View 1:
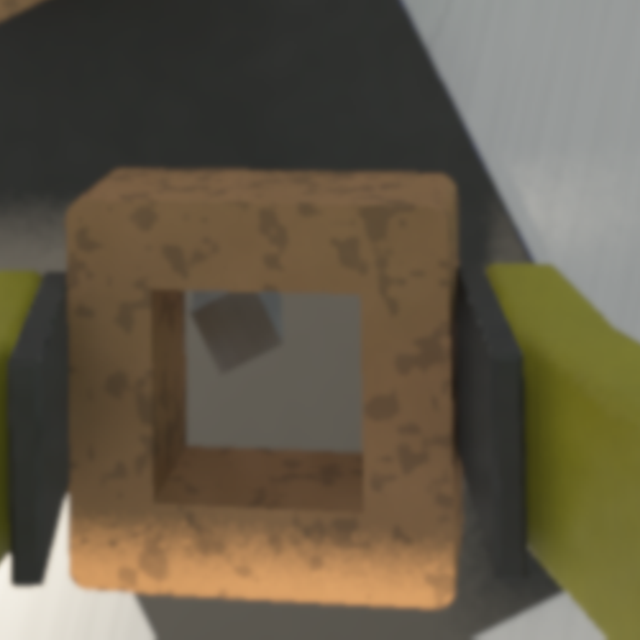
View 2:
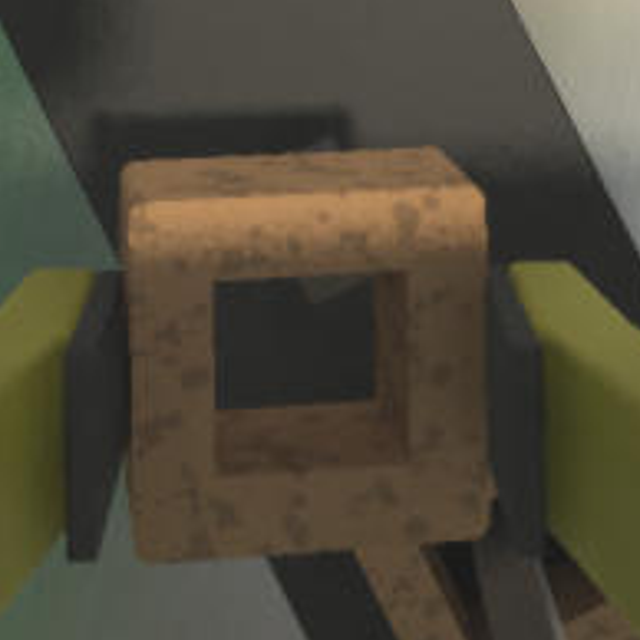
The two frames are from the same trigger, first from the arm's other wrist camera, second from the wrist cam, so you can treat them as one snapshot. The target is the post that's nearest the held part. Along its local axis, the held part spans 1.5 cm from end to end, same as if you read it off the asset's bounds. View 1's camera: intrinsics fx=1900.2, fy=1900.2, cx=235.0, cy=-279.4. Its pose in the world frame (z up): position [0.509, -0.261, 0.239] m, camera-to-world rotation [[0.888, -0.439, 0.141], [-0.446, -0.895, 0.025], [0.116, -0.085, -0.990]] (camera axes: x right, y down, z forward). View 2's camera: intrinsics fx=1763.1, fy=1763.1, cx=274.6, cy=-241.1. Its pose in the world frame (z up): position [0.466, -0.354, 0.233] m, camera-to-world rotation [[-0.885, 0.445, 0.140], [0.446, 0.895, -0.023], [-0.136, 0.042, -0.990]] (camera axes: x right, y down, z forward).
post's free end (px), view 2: (327, 262)
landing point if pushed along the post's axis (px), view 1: (279, 308)
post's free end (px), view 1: (236, 328)
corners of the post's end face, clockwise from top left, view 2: (283, 248), (341, 219), (370, 277), (312, 306)
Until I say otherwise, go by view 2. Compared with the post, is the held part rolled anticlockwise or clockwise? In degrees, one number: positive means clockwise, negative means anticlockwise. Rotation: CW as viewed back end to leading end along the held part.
26
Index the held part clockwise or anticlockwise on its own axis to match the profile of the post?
anticlockwise
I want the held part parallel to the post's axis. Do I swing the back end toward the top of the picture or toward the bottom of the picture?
up
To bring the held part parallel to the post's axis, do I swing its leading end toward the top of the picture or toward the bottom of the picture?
down
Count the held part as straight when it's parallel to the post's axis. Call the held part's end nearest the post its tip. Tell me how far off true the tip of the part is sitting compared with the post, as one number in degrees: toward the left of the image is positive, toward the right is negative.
9°
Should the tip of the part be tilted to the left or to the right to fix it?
The tip should be tilted to the right.
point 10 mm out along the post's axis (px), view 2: (329, 289)
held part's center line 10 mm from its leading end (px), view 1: (265, 382)
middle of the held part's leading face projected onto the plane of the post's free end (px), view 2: (287, 280)
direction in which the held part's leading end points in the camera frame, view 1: [0.16, 0.06, 0.99]
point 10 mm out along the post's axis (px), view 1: (235, 360)
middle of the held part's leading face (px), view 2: (286, 317)
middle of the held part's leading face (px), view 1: (281, 350)
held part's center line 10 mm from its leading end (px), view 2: (303, 353)
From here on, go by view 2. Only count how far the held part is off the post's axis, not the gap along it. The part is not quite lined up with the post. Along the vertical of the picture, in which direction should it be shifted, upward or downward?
Upward
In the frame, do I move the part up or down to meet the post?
up
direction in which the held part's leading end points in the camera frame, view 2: [-0.14, -0.01, 0.99]
